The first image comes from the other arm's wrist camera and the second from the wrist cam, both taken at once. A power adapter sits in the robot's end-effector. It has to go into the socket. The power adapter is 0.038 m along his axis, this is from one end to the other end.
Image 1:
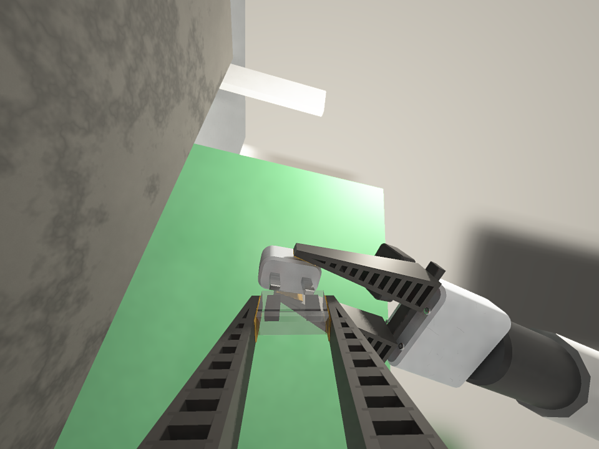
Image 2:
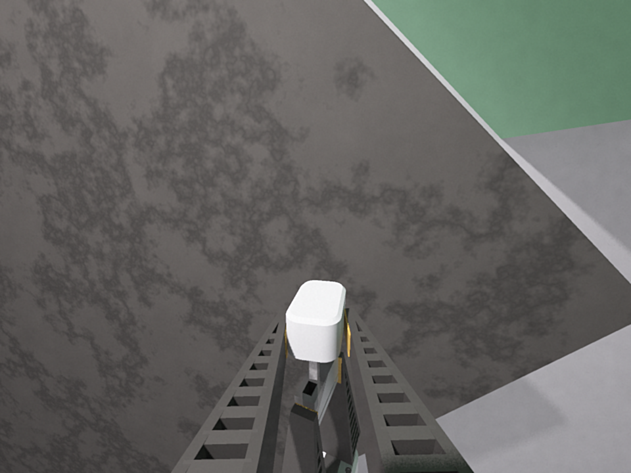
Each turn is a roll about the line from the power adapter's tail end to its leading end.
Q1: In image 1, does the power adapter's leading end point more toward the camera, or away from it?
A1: toward
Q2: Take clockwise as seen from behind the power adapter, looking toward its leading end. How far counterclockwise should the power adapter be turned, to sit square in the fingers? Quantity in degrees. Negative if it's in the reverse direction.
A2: 11
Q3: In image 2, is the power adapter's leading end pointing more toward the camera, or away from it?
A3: away
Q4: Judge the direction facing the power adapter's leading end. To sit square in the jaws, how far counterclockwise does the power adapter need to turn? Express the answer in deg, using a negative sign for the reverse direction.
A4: -11
